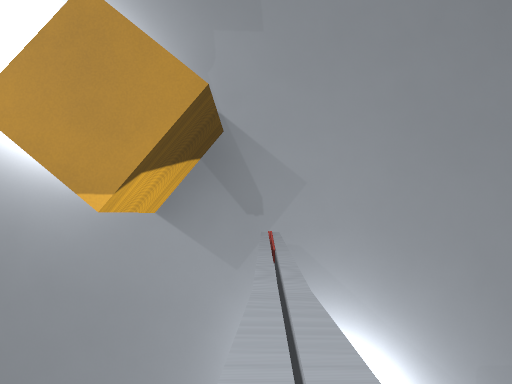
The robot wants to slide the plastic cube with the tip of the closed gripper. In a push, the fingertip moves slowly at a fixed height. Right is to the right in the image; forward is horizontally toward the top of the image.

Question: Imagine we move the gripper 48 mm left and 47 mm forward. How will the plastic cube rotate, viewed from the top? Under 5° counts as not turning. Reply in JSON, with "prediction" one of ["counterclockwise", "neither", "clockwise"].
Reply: {"prediction": "counterclockwise"}
